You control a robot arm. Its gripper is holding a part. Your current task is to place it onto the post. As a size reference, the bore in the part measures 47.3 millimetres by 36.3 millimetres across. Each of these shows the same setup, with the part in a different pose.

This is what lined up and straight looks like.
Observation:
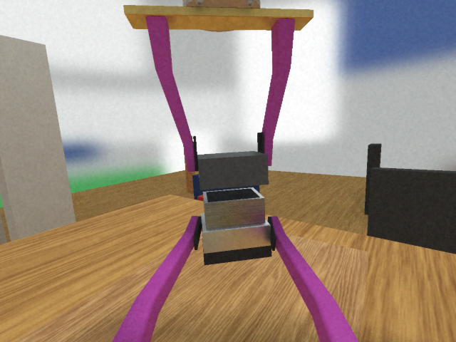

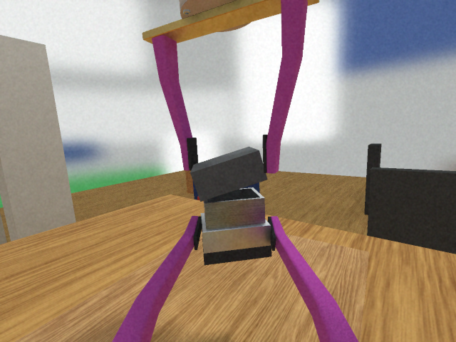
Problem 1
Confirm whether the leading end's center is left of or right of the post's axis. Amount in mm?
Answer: 0 mm
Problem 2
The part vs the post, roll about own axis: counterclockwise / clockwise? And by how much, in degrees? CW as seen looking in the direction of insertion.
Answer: clockwise, 3°
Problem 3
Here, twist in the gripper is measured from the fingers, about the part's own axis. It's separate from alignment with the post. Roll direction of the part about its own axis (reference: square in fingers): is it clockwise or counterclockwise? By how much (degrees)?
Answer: counterclockwise, 32°
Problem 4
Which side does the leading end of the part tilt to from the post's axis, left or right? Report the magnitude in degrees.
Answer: right, 14°
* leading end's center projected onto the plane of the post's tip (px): (231, 195)
